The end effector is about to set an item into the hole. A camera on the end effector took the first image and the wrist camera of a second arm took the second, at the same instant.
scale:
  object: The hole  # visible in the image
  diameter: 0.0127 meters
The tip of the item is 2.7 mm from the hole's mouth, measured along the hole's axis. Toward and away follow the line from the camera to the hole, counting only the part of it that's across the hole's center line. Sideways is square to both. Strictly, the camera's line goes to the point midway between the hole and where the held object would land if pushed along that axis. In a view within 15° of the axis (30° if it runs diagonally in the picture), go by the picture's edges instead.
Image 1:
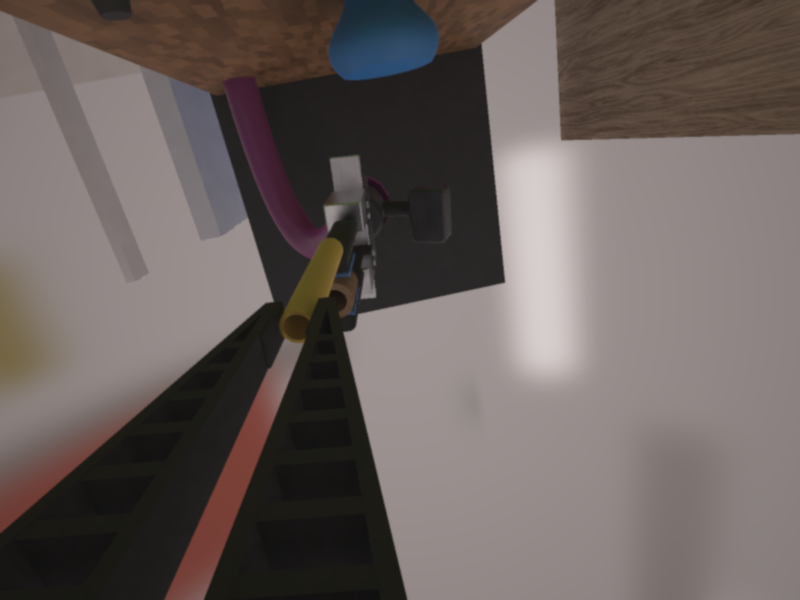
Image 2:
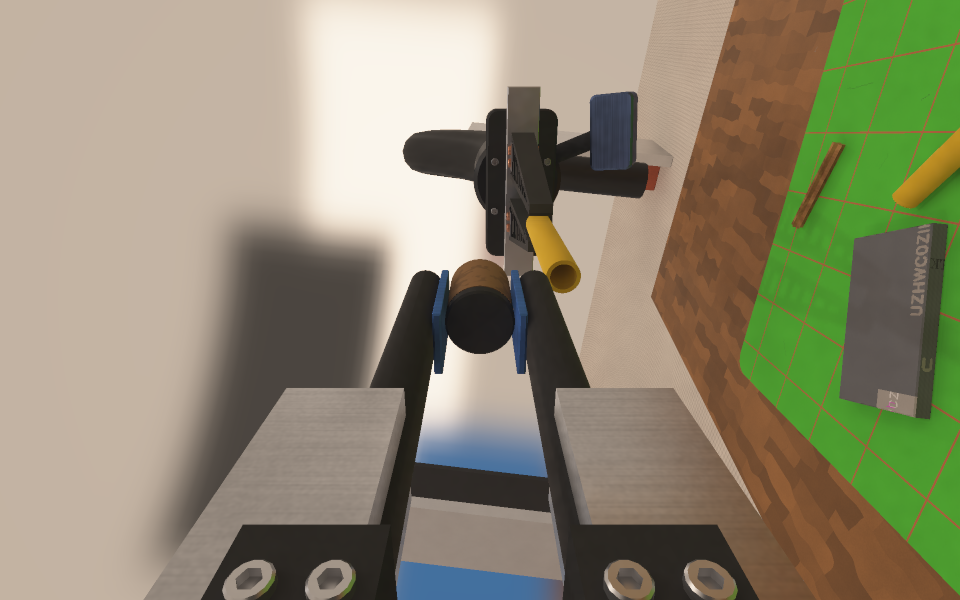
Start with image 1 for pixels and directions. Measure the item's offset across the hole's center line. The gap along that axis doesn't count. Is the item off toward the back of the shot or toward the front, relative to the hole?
Toward the front
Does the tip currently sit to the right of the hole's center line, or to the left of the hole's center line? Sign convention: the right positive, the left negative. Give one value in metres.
-0.010
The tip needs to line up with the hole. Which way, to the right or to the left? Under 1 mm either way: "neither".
right
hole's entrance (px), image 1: (334,301)
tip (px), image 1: (330,249)
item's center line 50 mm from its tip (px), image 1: (312,291)
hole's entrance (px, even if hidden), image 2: (480,287)
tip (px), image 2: (563,277)
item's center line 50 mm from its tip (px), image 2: (545,238)
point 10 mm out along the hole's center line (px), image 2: (480,277)
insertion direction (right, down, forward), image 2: [0.00, 0.38, -0.93]
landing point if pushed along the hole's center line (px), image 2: (564,279)
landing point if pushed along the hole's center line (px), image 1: (331,248)
